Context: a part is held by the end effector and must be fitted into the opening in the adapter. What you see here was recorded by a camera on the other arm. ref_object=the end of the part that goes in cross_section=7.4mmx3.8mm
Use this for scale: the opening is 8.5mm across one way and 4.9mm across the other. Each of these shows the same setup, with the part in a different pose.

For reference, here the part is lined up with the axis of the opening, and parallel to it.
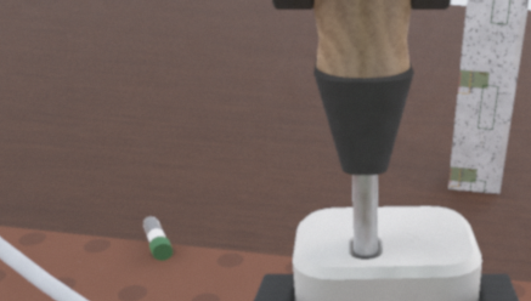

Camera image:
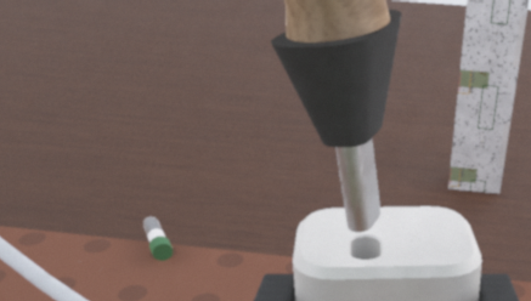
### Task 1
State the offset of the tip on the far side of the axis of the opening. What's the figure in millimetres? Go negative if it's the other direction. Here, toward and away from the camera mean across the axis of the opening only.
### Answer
-3.7

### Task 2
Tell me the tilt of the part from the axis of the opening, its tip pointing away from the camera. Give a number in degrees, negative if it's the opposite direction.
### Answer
3

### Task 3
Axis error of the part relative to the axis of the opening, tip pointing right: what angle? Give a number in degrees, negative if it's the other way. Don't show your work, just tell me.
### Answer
6

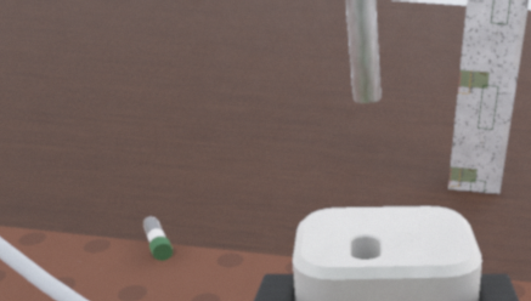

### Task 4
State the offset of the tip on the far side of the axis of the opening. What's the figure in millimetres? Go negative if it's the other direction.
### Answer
-2.2

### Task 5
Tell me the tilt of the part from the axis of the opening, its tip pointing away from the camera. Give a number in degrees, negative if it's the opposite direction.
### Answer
0

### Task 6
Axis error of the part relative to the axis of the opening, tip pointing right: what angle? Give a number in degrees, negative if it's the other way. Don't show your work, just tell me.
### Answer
3

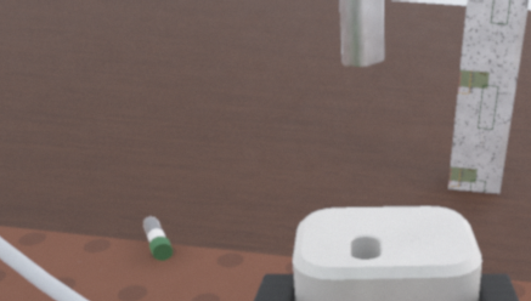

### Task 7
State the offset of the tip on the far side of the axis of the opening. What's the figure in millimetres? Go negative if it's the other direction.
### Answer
-1.5

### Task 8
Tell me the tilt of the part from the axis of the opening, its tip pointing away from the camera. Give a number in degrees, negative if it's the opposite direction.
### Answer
-2

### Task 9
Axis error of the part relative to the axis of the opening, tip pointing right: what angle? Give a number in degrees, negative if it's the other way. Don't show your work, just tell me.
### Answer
1

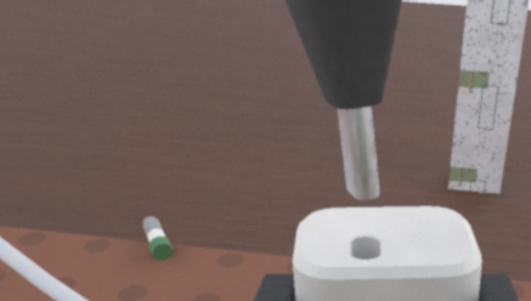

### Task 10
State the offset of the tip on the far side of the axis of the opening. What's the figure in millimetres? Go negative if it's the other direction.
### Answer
-0.3

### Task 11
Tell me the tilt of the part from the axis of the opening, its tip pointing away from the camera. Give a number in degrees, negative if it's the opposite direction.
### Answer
-3

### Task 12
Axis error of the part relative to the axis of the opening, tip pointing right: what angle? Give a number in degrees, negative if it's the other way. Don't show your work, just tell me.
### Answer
5

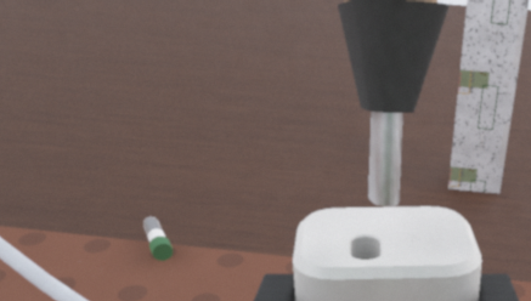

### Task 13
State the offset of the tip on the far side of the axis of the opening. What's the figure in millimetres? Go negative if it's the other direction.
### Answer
0.2

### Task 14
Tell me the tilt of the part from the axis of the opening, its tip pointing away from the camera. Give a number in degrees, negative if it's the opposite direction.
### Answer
-11

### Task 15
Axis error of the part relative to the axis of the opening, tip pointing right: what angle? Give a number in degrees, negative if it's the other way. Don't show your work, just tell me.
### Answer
-2
